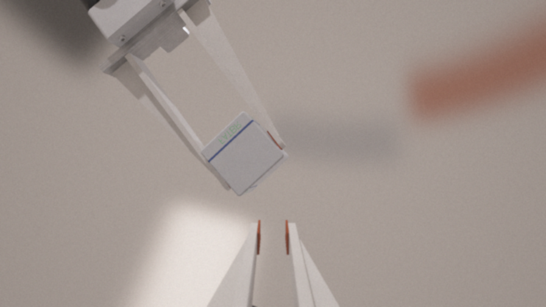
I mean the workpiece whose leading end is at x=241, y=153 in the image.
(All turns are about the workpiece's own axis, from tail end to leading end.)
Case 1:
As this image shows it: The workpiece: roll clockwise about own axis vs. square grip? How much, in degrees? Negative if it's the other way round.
-5
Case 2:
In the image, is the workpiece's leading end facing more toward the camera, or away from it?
Toward
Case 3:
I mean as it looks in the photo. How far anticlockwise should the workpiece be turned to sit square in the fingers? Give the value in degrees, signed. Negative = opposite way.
-5
